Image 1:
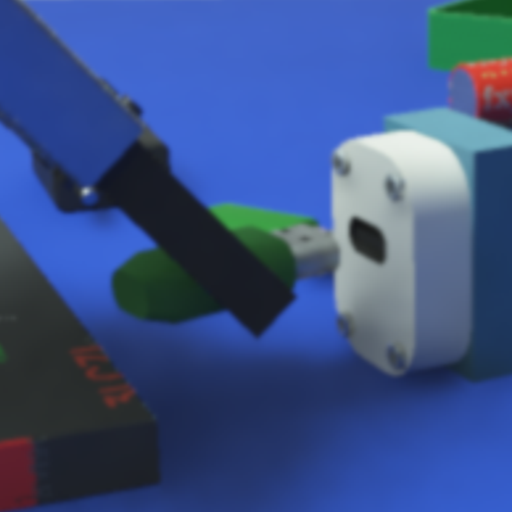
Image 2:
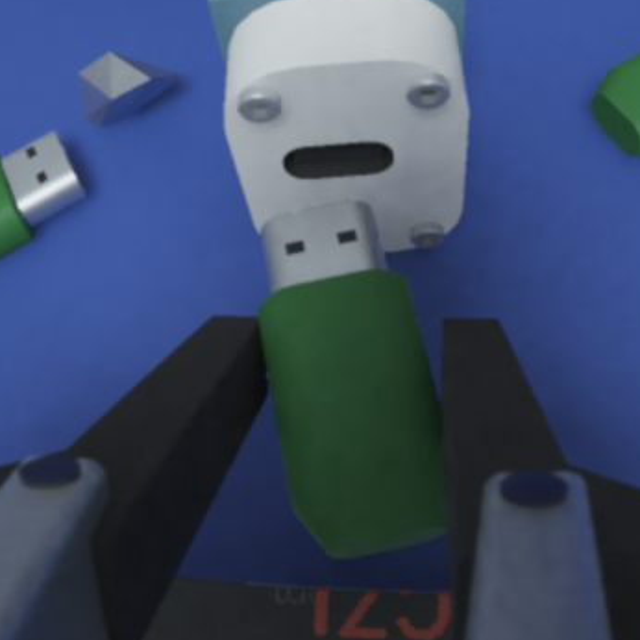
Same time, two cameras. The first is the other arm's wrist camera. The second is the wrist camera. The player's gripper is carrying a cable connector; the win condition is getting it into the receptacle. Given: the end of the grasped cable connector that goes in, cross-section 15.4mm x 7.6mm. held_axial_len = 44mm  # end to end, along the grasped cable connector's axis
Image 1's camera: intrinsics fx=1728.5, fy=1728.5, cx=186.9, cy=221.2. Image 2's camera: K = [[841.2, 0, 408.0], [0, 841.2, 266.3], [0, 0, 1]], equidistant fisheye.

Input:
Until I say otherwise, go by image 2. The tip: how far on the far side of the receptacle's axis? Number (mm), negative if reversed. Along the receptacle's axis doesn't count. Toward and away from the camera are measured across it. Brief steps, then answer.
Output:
Image 2: tip at (316, 222), receptacle at (338, 161)
Image 1: tip at (318, 247), receptacle at (367, 240)
Let g be the gap along the axis, d the offset away from image 2's camera, and s the offset to the right in image 2
s ≈ -3.3 mm
In image 2 it looks 8.1 mm out along the axis: 0.8 g + 0.6 d + 0.01 s = 8.1
In image 1 it looks -0.4 mm across the axis (down is positive): 0.91 d + 0.41 s = -0.4
Solving: g = 9.4 mm, d = 1.0 mm
Final answer: 1.0
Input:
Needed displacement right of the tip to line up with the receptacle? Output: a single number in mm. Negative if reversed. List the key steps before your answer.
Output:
Tip at (316, 222), receptacle at (338, 161)
Gap along the axis ≈ 9.3 mm
Pushed straight in, it lands at (315, 166)
Its miss has a component of 23.2 px left
Scale that way ≈ 7.12 px/mm
Offset = 23.2 / 7.12 = 3.3 mm
Final answer: 3.3
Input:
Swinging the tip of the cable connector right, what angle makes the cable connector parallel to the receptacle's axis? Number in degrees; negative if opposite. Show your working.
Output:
Tip at (316, 222)
30 mm back along its center line: (361, 430)
If it were straight, that would be at (324, 436)
The difference has a component of 37.2 px right
At about 8.43 px/mm, that's 37.2 / 8.43 = 4.4 mm
Its tail end leans asin(4.4 / 30) = 8° that way, so its tip points left
Final answer: 8
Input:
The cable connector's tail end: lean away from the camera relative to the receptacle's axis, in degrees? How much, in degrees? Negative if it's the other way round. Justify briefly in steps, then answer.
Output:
If it were straight, the cable connector would be seen about 57° from end-on
It's seen about 57° from end-on
Its tail end leans 57 - 57 = 0°
Final answer: 0
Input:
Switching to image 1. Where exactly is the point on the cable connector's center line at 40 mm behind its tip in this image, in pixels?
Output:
(147, 289)
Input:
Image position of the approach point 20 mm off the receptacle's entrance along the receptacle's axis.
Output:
(278, 256)
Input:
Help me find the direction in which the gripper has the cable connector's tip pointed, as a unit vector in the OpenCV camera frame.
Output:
[0.85, -0.19, 0.50]
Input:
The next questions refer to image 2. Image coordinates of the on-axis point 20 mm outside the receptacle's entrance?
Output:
(344, 287)
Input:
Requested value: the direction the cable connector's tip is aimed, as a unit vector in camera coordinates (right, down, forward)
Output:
[-0.23, -0.85, 0.48]
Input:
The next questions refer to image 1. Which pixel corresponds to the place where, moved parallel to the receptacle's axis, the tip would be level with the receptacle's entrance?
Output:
(359, 239)
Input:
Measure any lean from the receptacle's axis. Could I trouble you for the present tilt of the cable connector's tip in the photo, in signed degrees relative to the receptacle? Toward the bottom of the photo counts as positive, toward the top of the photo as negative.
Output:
-3°
